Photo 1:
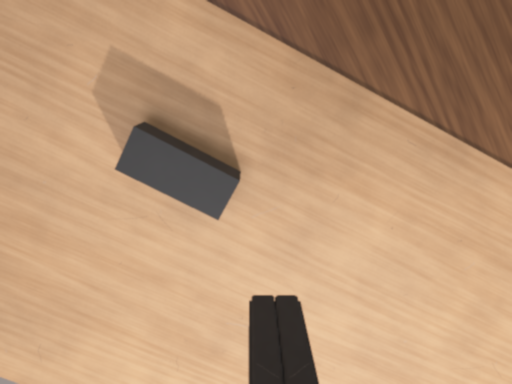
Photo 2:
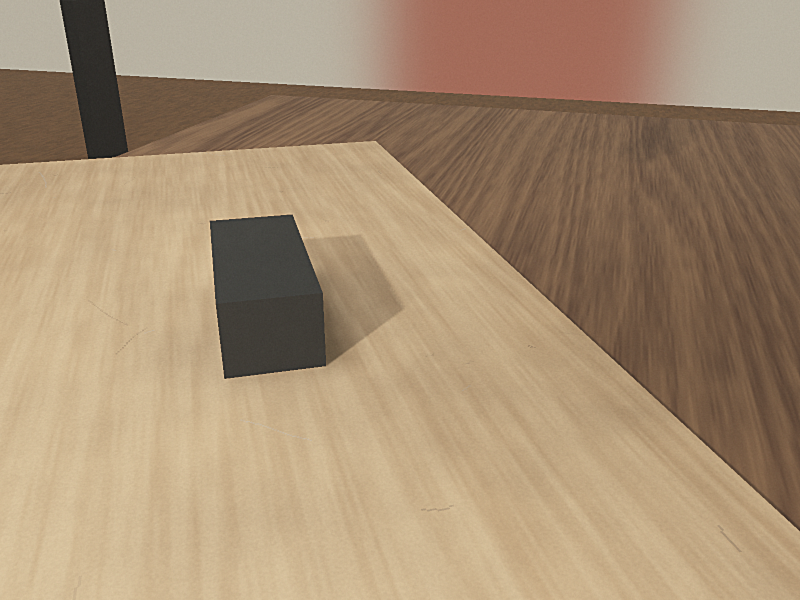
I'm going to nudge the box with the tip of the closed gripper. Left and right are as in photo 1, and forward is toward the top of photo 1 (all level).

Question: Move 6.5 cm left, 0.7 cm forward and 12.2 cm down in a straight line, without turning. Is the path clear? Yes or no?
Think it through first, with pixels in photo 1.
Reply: Path of the gripper's tip: (273, 313) to (164, 194)
Height above the table: 12.5 cm to 0.3 cm
After 11.6 cm, a finger hits the box at (187, 194).
Answer: No
